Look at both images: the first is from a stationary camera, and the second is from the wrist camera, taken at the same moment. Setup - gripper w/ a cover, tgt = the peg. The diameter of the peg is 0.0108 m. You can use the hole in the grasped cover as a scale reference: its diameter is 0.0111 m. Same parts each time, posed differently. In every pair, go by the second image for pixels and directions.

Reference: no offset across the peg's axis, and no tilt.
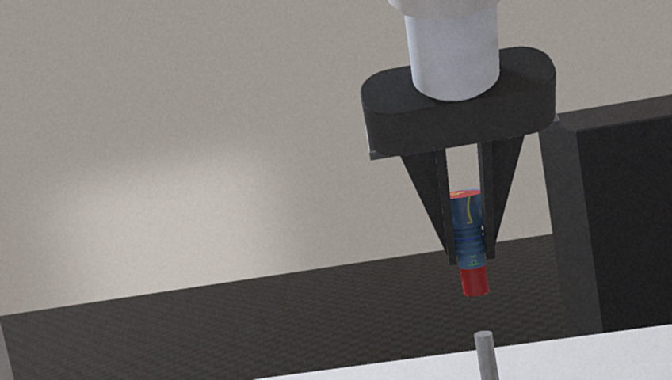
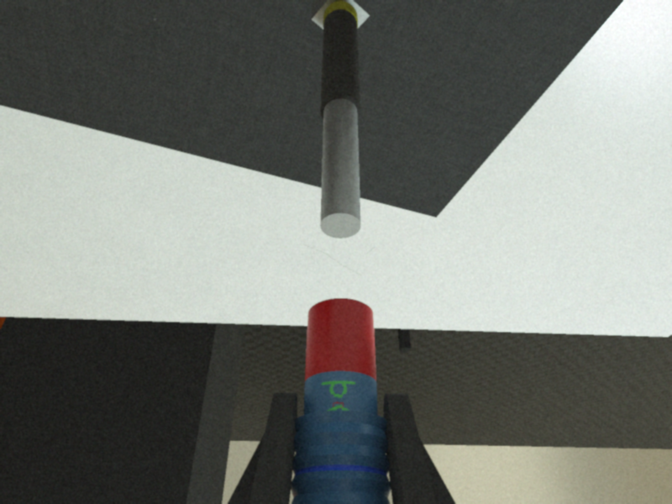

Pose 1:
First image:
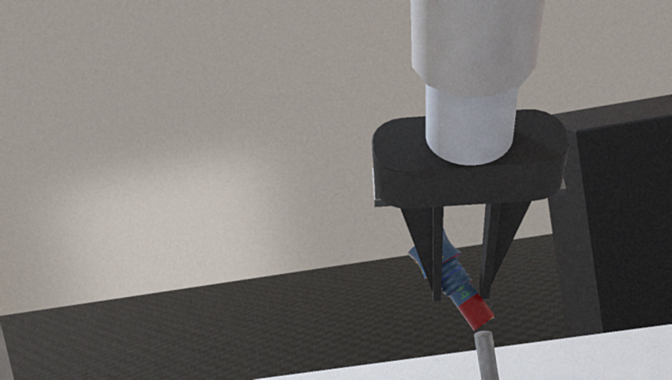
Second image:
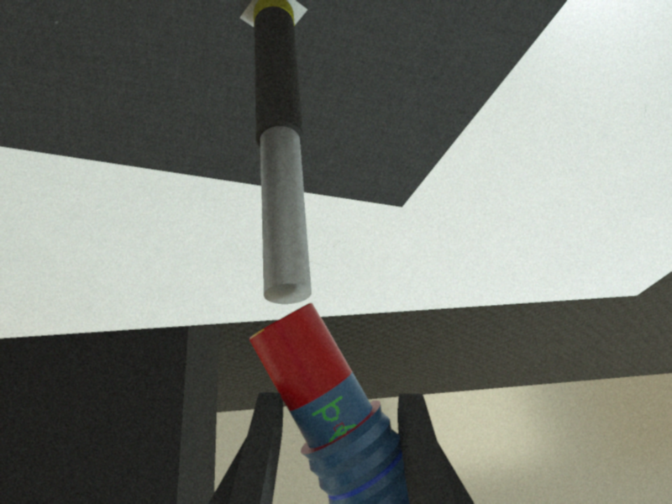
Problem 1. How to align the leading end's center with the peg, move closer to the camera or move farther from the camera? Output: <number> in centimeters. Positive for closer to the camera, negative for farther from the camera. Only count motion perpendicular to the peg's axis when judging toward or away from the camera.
-0.23
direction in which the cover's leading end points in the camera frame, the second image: [-0.50, -0.86, 0.11]
